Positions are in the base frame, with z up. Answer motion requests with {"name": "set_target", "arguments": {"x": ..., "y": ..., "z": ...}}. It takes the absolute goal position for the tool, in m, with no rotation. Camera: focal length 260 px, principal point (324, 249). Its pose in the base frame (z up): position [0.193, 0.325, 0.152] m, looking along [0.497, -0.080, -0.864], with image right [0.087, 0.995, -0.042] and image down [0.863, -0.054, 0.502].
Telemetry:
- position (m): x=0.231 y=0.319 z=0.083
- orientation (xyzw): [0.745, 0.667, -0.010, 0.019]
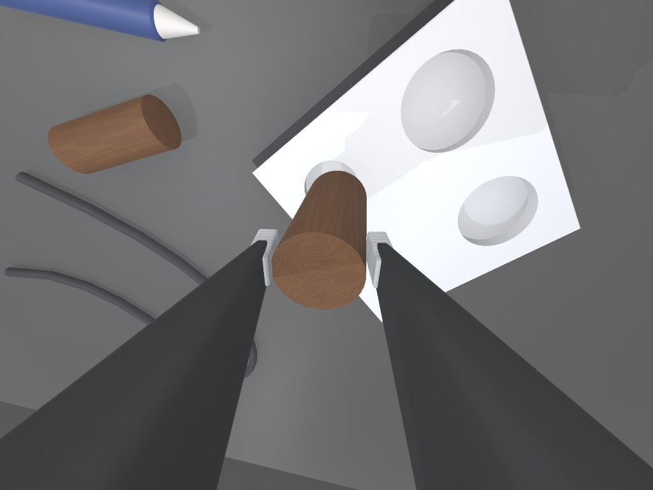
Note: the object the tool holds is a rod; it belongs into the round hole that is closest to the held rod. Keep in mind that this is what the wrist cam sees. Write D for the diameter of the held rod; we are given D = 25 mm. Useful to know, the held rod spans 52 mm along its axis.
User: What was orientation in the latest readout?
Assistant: [0.745, 0.667, -0.010, 0.019]
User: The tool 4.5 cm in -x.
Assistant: {"name": "set_target", "arguments": {"x": 0.186, "y": 0.319, "z": 0.083}}
